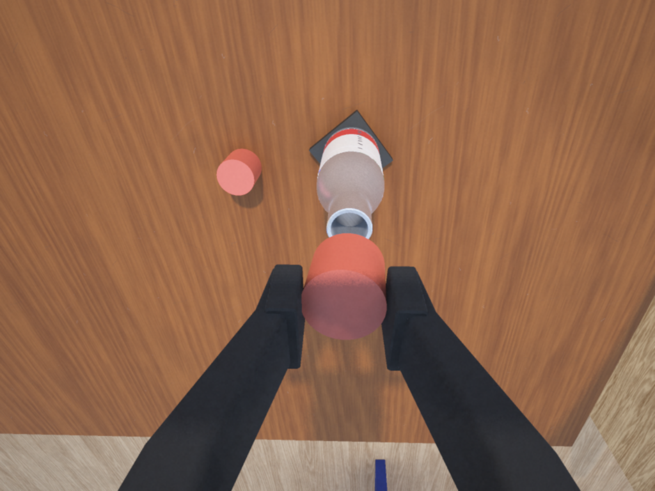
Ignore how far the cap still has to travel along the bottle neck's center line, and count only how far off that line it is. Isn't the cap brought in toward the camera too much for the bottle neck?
Yes
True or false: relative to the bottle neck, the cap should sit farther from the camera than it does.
True
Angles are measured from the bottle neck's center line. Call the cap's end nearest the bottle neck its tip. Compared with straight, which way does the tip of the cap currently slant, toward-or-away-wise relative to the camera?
Away from the camera
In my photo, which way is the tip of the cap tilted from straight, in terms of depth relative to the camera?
Away from the camera
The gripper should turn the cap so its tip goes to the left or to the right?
So the tip goes to the left.
